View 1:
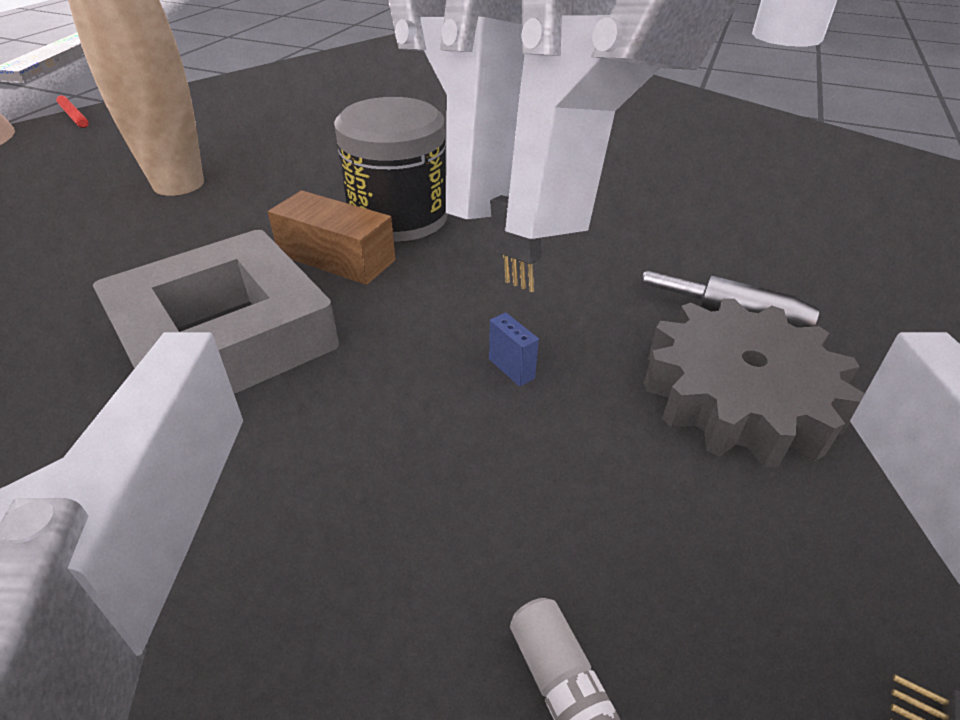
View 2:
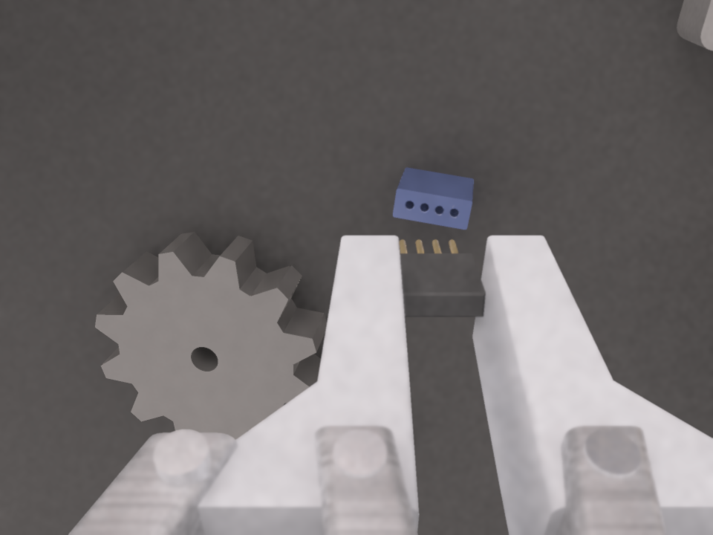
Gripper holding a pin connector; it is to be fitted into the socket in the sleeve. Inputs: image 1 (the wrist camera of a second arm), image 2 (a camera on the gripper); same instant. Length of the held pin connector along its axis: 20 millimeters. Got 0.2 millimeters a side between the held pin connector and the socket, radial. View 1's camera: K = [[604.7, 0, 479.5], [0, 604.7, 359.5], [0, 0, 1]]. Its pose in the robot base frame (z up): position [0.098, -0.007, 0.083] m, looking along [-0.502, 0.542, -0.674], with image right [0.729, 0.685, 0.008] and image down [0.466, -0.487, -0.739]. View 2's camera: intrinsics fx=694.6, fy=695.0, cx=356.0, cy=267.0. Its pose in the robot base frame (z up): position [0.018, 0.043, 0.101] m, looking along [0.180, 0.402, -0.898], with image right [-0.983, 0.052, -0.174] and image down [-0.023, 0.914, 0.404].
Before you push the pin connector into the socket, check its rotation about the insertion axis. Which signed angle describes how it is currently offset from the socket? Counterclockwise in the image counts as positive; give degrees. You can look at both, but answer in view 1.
+6.9°
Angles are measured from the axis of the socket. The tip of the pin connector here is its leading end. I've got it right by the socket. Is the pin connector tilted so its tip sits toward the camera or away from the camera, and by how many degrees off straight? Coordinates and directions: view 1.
Tip toward the camera, 7.8°
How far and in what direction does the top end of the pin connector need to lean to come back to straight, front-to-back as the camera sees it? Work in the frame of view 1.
7.8° toward the camera
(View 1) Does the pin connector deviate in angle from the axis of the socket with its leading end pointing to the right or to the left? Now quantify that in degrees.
right, 6.5 deg
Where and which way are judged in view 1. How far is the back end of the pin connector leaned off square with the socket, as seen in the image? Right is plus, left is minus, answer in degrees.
-6.5°
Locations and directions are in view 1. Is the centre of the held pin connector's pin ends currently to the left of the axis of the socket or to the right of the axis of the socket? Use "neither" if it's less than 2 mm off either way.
neither
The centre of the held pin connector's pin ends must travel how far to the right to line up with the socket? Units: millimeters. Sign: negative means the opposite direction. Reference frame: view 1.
-0.7
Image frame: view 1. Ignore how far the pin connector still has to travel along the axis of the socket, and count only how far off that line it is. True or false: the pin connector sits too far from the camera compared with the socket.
True
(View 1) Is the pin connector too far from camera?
Yes
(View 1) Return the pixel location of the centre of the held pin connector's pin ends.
x=519, y=286
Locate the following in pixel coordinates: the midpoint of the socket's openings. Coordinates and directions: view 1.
x=514, y=329
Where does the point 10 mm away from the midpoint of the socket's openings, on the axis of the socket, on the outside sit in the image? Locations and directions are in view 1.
x=516, y=295
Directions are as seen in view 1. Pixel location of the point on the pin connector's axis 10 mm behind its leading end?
x=516, y=246
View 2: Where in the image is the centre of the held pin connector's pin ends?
x=427, y=242
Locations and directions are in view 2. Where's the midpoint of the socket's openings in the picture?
x=431, y=209
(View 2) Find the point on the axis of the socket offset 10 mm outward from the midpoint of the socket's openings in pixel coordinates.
x=427, y=230
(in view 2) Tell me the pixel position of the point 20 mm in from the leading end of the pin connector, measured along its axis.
x=441, y=305
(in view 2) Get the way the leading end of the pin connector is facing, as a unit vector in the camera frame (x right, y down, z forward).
[0.00, -0.43, 0.90]
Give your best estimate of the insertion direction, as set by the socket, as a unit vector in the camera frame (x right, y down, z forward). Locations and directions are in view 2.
[0.17, -0.40, 0.90]
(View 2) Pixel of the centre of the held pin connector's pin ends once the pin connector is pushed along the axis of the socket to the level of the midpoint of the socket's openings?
x=432, y=216
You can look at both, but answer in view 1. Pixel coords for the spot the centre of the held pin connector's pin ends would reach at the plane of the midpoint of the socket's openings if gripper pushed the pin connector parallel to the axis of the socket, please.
x=516, y=326
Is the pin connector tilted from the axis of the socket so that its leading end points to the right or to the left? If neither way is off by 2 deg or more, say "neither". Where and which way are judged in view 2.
left
